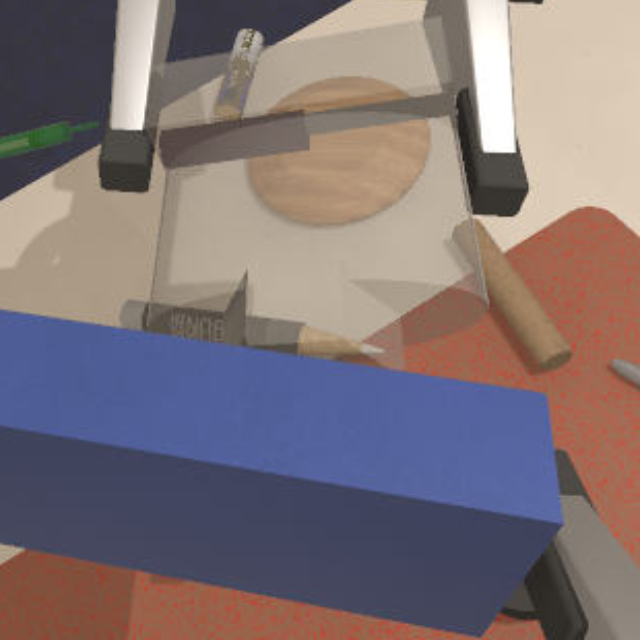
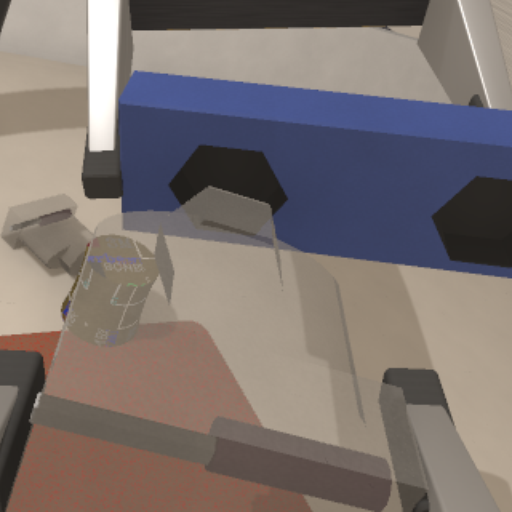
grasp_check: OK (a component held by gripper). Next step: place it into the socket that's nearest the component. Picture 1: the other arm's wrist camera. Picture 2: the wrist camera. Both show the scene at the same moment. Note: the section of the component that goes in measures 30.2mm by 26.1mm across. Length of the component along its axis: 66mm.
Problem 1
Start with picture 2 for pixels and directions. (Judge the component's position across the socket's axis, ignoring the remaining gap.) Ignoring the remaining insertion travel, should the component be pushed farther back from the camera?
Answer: No.
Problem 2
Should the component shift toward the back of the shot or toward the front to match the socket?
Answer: Toward the front
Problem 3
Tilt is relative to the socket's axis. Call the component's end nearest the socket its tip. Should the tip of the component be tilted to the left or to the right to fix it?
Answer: The tip should be tilted to the right.
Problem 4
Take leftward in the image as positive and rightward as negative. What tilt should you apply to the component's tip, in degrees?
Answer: -5°
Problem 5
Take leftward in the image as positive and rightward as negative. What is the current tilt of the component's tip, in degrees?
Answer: 5°
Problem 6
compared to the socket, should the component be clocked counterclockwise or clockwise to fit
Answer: counterclockwise
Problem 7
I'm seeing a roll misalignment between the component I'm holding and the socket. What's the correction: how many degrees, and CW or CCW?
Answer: 16° CCW
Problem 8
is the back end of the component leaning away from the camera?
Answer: no
